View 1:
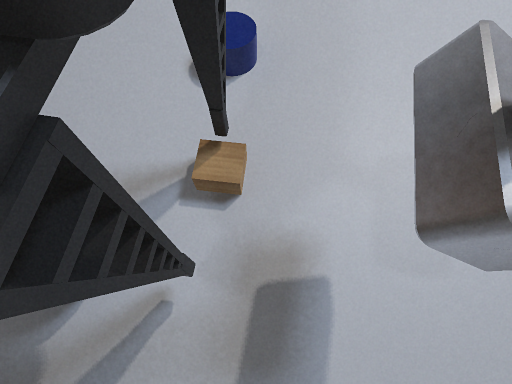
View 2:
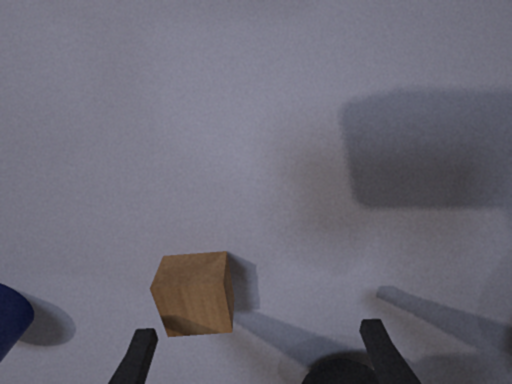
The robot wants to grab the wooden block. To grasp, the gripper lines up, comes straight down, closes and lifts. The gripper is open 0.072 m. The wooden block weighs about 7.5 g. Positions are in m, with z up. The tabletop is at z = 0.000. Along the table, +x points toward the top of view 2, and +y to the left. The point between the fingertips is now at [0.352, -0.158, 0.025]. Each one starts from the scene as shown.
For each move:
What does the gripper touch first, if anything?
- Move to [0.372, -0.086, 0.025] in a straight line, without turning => Nothing
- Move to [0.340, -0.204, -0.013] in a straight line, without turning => The wooden block
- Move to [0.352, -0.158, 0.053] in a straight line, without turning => Nothing
